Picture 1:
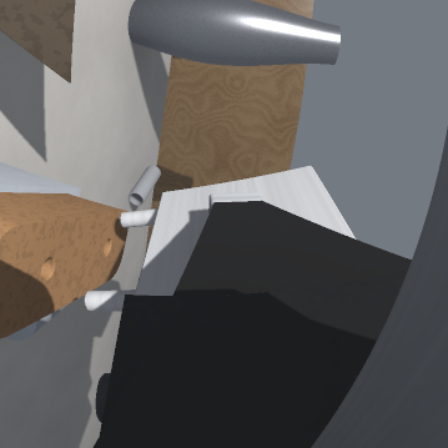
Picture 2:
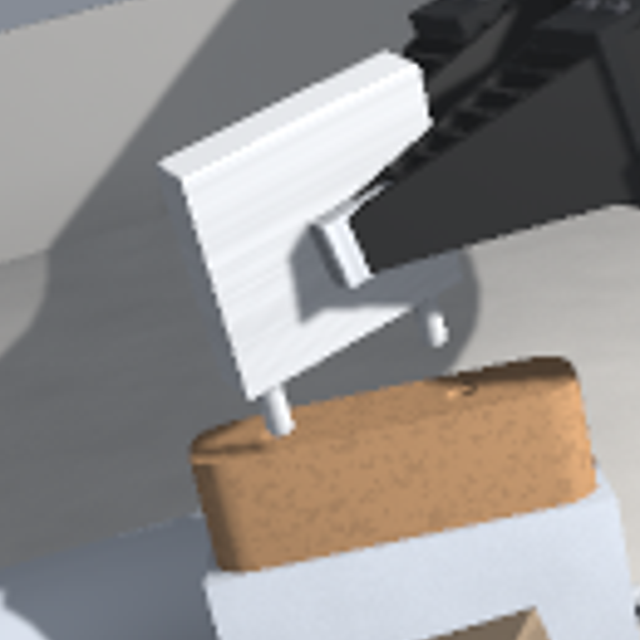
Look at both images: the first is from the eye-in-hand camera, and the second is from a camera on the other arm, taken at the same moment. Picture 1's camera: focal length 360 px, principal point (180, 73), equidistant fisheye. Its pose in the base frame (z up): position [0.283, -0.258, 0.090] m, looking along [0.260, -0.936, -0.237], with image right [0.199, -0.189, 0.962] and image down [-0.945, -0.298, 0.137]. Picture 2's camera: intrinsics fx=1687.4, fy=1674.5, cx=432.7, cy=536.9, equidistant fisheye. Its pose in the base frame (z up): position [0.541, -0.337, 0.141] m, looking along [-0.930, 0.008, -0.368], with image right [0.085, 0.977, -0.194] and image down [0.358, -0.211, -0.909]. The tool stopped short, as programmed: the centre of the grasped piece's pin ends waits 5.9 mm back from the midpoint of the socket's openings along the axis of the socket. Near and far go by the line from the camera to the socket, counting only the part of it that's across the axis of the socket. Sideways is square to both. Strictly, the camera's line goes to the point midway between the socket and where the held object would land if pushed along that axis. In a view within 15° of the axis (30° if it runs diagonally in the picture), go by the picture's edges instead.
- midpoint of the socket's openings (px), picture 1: (82, 256)
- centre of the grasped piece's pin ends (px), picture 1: (106, 255)
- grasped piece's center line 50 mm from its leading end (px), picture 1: (315, 225)
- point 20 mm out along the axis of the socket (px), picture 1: (159, 280)
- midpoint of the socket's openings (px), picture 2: (369, 411)
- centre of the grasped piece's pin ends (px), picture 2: (359, 385)
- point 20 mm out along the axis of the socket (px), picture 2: (345, 305)
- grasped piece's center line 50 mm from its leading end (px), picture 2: (295, 140)
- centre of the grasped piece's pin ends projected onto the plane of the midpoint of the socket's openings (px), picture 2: (365, 416)
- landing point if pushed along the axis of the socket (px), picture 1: (85, 248)

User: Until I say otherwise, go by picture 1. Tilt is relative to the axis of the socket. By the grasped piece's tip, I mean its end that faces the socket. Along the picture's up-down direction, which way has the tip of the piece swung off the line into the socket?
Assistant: Downward

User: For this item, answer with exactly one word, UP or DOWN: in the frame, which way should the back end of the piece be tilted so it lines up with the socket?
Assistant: DOWN

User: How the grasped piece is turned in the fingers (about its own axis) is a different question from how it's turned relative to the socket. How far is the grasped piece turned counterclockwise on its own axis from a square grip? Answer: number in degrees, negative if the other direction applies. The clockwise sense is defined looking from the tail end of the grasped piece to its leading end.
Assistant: 0

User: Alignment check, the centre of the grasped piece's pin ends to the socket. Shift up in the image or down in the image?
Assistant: down

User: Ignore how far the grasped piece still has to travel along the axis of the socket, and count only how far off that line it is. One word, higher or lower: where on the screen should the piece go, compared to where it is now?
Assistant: lower

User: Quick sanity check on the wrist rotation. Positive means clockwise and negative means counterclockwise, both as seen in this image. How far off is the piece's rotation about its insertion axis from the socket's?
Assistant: -28°
